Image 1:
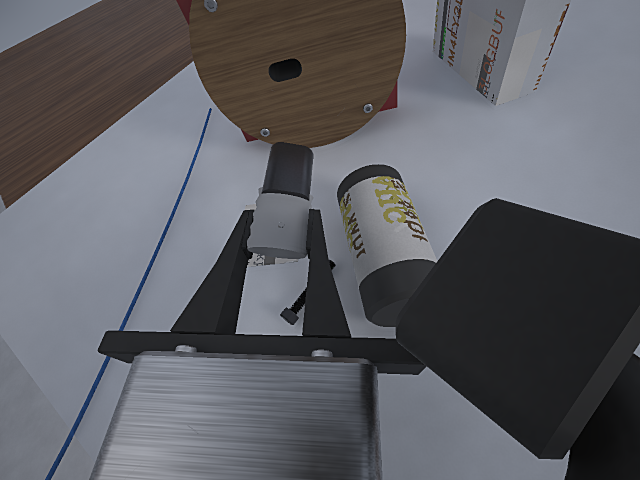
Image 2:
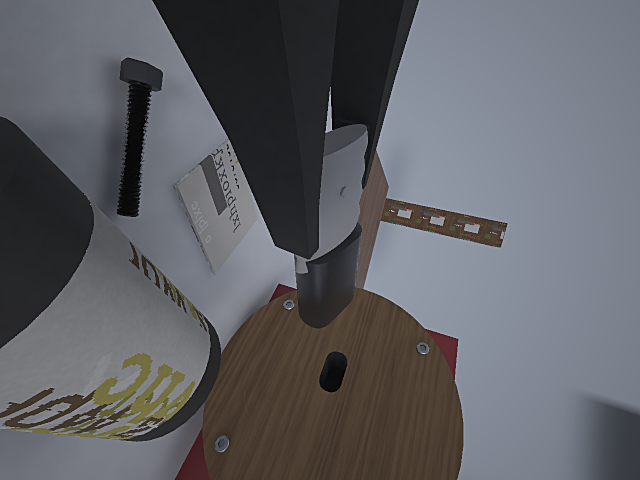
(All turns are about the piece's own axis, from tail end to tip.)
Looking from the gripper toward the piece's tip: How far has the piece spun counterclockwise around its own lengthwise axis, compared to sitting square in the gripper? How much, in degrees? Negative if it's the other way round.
-14

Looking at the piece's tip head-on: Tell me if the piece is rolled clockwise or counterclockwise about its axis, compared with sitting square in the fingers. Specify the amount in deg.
counterclockwise, 14 degrees

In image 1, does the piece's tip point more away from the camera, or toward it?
away
